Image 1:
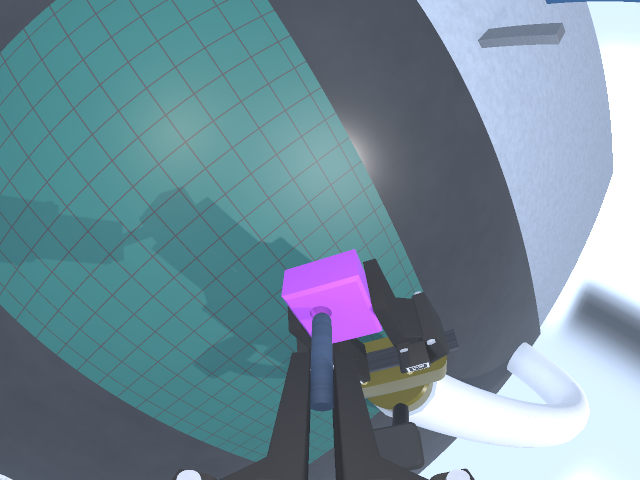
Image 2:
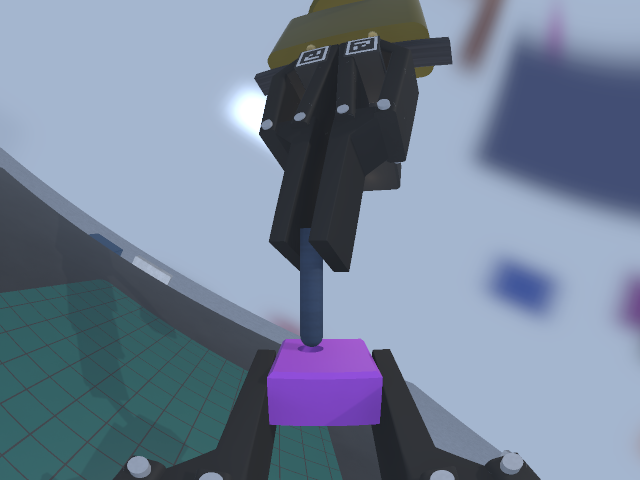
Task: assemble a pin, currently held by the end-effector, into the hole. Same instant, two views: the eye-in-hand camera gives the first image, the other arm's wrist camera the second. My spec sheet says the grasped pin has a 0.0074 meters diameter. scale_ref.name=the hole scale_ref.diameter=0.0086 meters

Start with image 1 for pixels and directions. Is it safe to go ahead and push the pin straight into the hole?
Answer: Yes. It's lined up and straight, so push it straight in.
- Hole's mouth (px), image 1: (320, 313)
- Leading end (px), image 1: (321, 314)
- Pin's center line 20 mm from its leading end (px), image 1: (321, 358)
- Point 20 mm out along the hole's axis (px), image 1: (320, 356)
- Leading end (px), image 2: (311, 346)
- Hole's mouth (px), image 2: (310, 348)
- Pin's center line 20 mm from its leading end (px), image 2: (311, 286)
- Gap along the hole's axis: 0.8 mm
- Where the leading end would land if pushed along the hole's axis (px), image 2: (311, 348)
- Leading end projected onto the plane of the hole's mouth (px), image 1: (321, 313)
